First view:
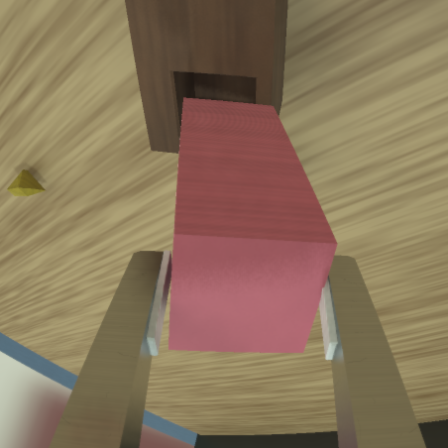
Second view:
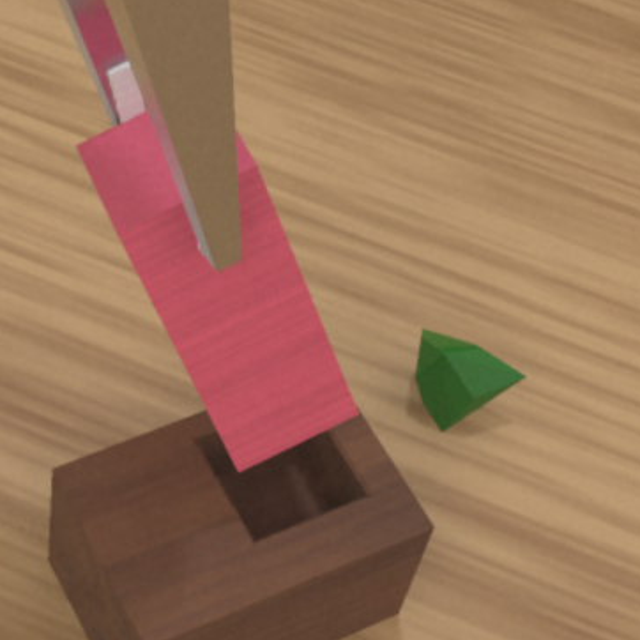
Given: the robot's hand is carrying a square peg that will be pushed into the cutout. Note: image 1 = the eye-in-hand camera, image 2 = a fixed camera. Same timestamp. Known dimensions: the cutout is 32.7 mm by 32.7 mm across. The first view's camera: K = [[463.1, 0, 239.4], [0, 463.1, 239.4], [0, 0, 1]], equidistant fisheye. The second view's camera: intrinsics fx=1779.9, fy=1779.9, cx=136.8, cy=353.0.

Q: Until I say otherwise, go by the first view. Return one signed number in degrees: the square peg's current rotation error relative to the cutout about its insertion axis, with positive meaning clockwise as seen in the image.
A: 7
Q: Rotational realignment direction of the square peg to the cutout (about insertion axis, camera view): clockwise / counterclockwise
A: counterclockwise
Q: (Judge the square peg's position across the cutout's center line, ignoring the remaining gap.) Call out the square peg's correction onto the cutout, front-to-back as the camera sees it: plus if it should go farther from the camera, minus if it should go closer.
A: +2.6 mm
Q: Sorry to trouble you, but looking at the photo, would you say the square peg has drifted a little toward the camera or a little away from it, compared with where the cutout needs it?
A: toward
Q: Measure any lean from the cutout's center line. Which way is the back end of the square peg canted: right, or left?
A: It's canted right.
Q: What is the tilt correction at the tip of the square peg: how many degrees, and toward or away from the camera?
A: 22° toward the camera
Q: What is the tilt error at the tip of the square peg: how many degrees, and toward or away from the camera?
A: 22° away from the camera
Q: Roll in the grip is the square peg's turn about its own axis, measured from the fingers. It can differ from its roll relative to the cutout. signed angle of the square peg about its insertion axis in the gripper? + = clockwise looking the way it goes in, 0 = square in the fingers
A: +7°
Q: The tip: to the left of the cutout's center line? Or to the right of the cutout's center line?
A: Right
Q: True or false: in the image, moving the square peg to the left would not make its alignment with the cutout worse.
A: True
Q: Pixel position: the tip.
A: [223, 142]
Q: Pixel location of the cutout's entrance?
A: [215, 109]
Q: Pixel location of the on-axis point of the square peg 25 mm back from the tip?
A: [228, 172]
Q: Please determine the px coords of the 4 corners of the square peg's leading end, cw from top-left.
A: [183, 97], [273, 106], [260, 184], [177, 178]
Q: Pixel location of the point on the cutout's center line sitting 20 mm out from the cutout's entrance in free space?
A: [203, 140]
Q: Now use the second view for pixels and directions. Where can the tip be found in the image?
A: [275, 398]
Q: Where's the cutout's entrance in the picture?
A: [281, 465]
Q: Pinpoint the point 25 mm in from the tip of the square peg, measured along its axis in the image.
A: [246, 335]
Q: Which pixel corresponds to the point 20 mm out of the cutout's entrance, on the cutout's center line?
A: [291, 423]
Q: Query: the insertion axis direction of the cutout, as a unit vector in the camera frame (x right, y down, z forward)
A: [-0.06, 0.56, 0.82]
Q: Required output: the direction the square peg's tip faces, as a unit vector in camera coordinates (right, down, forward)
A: [0.33, 0.62, 0.71]
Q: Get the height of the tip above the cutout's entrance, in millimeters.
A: 20.2
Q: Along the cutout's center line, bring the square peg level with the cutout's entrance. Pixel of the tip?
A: [265, 441]
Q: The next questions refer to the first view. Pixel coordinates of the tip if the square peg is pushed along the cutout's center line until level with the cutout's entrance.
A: [234, 110]
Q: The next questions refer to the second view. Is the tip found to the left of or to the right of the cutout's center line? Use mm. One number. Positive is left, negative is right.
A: 5.2
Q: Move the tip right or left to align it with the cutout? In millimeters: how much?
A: 5.2 mm right
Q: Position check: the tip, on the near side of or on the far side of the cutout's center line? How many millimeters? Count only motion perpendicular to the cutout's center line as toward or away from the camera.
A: 6.0 mm to the far side
